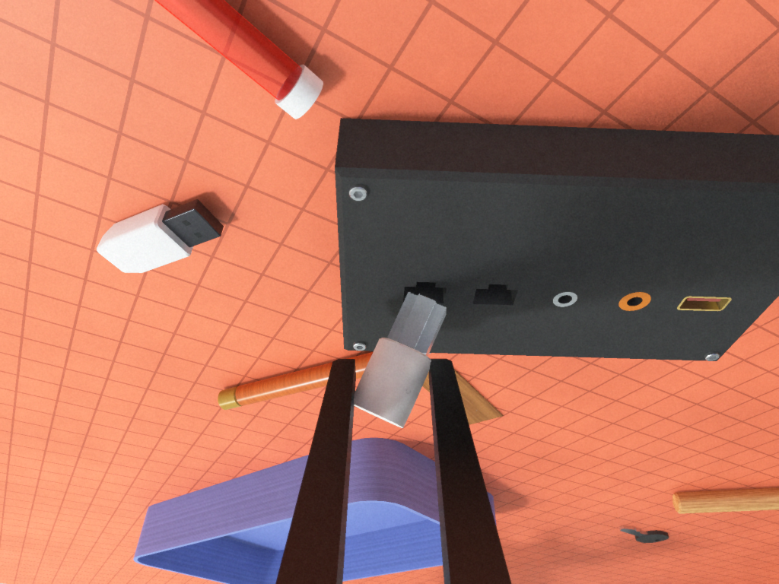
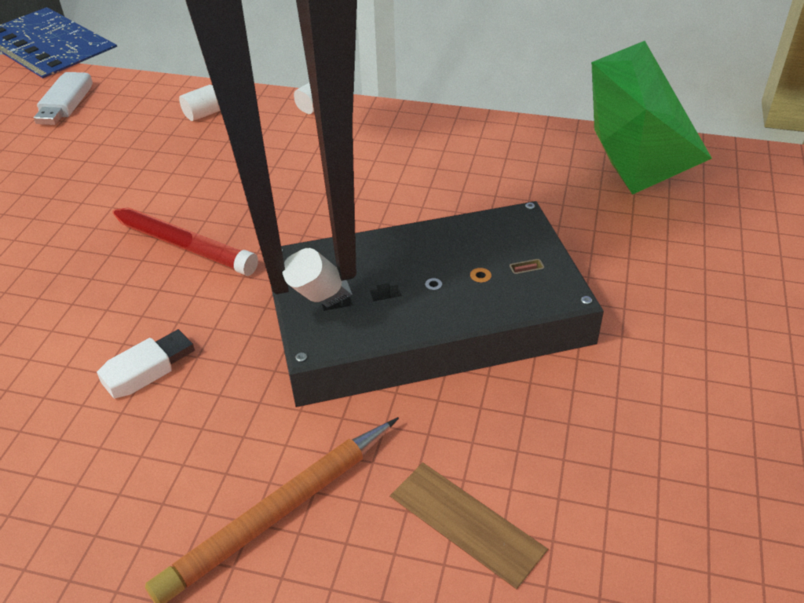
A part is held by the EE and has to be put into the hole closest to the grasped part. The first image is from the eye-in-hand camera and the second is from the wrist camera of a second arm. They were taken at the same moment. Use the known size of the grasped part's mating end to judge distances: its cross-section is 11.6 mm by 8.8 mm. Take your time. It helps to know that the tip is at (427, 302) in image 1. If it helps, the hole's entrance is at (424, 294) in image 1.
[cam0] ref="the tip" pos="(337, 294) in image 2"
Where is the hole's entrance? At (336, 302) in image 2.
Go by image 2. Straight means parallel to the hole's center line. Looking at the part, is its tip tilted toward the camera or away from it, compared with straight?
away
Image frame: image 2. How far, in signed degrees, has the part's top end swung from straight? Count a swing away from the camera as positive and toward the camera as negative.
-27°
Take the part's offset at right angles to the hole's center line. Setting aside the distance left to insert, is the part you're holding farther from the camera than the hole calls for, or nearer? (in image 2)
Farther
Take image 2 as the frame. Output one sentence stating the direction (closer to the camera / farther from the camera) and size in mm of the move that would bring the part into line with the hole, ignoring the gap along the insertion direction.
Move it 1.0 mm closer to the camera.
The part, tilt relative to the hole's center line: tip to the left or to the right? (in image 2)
right
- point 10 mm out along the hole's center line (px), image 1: (425, 322)
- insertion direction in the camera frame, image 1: [0.01, -0.77, 0.63]
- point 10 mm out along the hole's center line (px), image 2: (334, 284)
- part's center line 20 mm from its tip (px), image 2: (317, 279)
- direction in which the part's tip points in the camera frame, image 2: [0.30, 0.28, 0.91]
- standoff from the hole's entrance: 0.35 cm
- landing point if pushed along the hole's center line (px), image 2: (338, 300)
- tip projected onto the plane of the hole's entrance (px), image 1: (427, 292)
